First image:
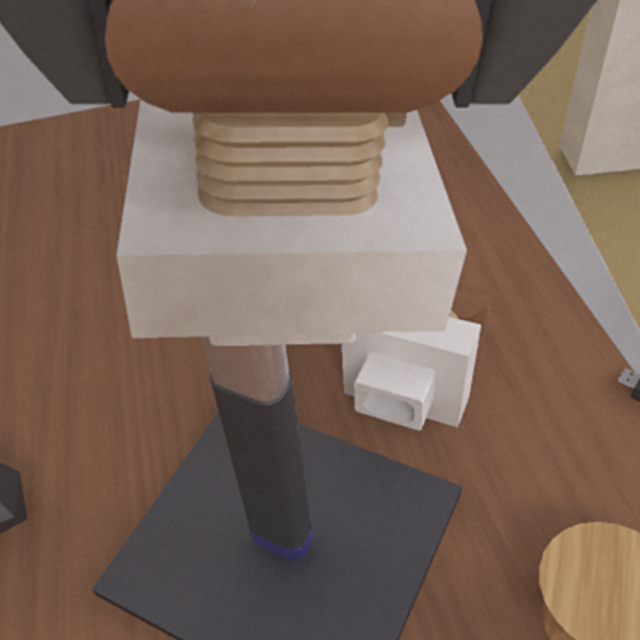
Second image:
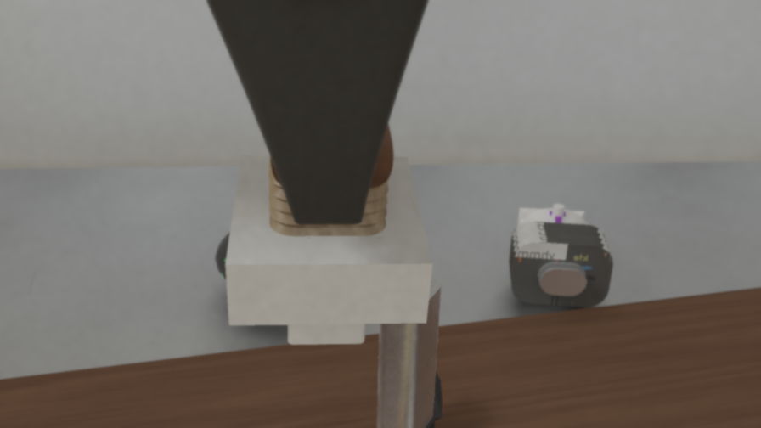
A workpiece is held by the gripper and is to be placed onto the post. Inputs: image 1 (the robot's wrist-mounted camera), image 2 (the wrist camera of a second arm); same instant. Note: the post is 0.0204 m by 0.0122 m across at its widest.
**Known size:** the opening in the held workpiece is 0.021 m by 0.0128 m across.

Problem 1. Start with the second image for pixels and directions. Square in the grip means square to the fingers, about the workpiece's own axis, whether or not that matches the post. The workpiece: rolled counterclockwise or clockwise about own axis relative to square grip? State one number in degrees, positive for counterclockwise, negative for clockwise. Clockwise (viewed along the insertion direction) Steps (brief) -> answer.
Across its bottom, its midline runs from (288, 310) to (361, 309)
Square in the fingers, that would run from (288, 309) to (361, 311)
So it's rolled about 4° counterclockwise
So: +4
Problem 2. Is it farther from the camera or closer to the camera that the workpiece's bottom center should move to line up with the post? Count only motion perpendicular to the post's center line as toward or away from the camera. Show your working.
The second image: bottom at (325, 310), post at (411, 291)
The first image: bottom at (280, 310), post at (224, 243)
Let g be the gap along the axis, d the offset away from the second image's camera, and s the offset to the right in the second image
s ≈ -22.8 mm
In the second image it looks -5.8 mm out along the axis: 0.86 g + 0.51 d + 0.03 s = -5.8
In the first image it looks 8.2 mm across the axis (right is positive): -0.98 d + 0.2 s = 8.2
Solving: g = 1.8 mm, d = -13.0 mm
So: farther
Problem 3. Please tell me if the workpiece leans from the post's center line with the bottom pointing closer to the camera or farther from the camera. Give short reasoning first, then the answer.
Bottom at (325, 310)
20 mm back along its center line: (326, 246)
If it were straight, that would be at (324, 241)
The difference has a component of 4.3 px closer to the camera
At about 1.88 px/mm, that's 4.3 / 1.88 = 2.3 mm
Its upper end leans asin(2.3 / 20) = 7° that way, so its bottom points farther from the camera
So: farther
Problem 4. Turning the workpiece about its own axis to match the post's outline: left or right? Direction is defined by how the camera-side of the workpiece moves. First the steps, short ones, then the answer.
Across its bottom, its midline runs from (288, 310) to (361, 309)
Matched to the post, that would run from (294, 298) to (357, 322)
So it's rolled about 32° right
So: left
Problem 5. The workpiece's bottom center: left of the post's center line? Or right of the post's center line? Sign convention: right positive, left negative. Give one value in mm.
-22.8
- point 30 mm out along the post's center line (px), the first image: (199, 119)
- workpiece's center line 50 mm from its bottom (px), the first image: (288, 55)
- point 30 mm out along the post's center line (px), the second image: (415, 191)
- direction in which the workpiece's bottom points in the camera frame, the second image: [-0.05, 0.85, 0.53]
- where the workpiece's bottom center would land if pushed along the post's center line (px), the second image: (325, 316)
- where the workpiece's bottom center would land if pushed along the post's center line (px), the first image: (281, 316)
